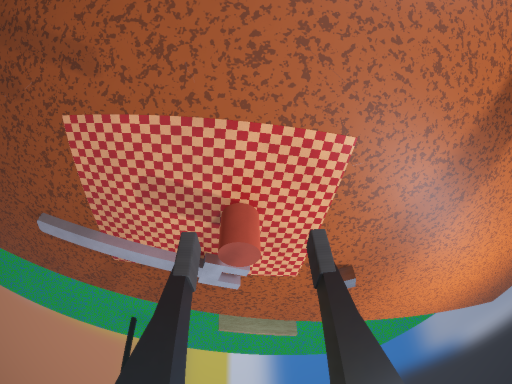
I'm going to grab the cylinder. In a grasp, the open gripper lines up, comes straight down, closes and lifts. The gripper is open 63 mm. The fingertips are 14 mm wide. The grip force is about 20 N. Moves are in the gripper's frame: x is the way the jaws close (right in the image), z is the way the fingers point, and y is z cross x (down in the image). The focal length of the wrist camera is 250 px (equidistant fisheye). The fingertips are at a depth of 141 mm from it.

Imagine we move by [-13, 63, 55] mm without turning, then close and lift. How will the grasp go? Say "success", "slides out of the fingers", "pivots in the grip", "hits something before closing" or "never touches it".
success

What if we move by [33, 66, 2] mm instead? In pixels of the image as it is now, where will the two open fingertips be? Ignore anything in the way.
[256, 290] and [334, 285]

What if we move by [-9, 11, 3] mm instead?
[189, 248] and [290, 247]

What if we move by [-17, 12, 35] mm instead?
[184, 213] and [272, 211]

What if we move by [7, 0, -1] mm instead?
[211, 242] and [320, 239]

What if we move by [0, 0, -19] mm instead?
[194, 268] and [313, 266]

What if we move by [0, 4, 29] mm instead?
[205, 211] and [299, 209]

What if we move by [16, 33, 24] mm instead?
[232, 243] and [317, 240]

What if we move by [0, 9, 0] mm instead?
[201, 250] and [305, 247]
